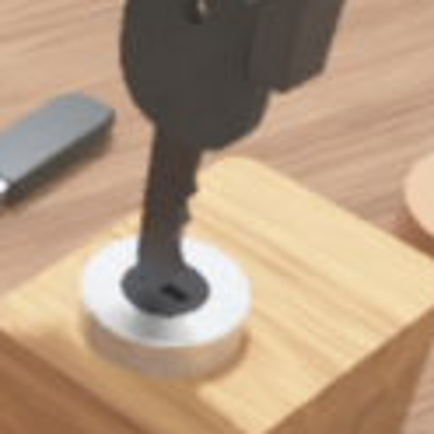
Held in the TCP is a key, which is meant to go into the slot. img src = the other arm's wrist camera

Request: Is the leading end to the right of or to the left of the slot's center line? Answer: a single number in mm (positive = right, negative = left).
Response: -1.4
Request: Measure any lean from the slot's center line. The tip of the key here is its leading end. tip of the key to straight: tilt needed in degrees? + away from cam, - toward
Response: +3°
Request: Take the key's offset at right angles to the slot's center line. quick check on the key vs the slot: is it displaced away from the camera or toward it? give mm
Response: toward the camera, 2.3 mm
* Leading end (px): (157, 282)
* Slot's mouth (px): (165, 287)
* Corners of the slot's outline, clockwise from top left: (138, 277), (149, 270), (192, 297), (181, 304)
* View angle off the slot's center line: 50°
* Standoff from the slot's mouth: 2.7 mm
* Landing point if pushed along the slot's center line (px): (154, 295)
